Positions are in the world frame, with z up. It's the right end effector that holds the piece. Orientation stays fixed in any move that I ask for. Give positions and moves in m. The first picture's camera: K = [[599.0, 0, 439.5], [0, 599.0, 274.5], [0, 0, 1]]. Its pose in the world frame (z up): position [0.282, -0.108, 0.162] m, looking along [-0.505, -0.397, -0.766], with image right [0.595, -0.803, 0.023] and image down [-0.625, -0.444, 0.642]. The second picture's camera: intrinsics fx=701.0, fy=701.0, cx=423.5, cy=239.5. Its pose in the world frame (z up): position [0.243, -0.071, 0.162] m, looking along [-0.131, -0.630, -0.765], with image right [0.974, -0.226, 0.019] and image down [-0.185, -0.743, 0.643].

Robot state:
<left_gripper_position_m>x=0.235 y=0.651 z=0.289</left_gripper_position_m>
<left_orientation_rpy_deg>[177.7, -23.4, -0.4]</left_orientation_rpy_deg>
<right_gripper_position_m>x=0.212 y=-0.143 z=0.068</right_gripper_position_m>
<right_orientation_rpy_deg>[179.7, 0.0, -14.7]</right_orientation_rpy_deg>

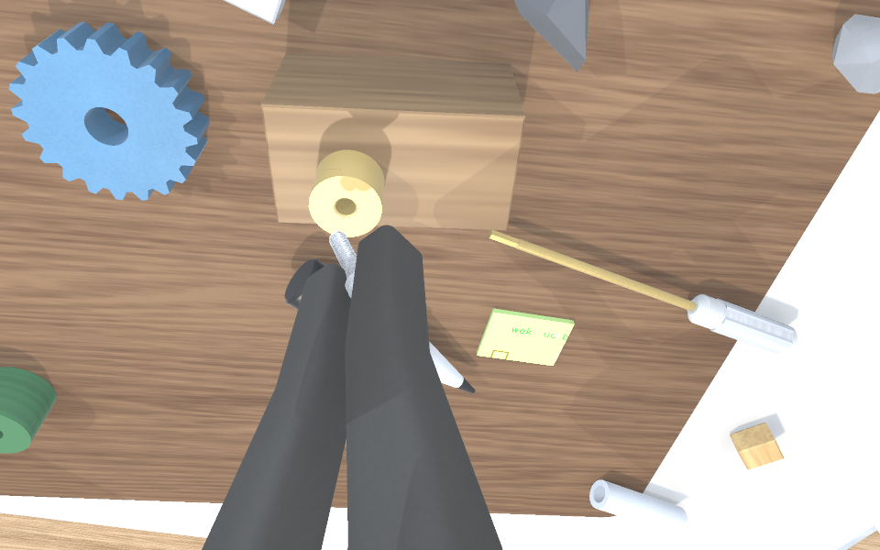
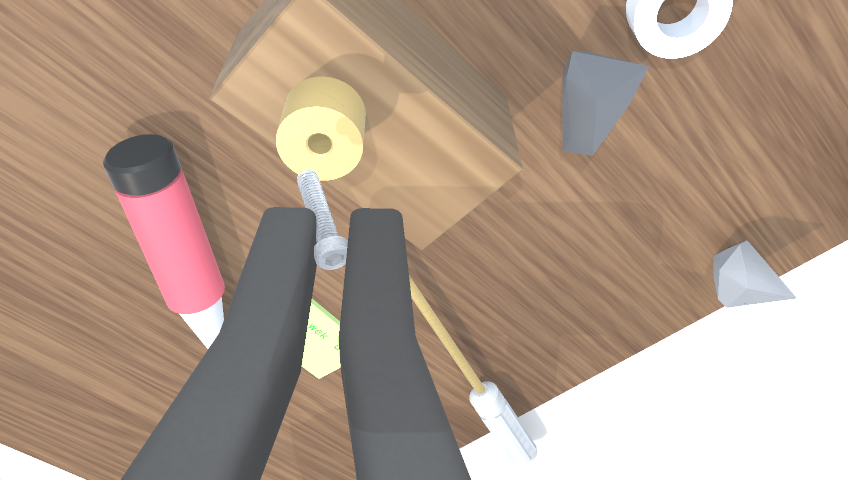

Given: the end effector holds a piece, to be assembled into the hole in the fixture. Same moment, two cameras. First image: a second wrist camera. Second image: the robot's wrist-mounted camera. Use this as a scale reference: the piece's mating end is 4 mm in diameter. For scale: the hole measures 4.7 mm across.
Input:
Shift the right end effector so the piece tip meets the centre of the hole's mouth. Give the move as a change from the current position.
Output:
x=0.001 y=0.000 z=-0.011
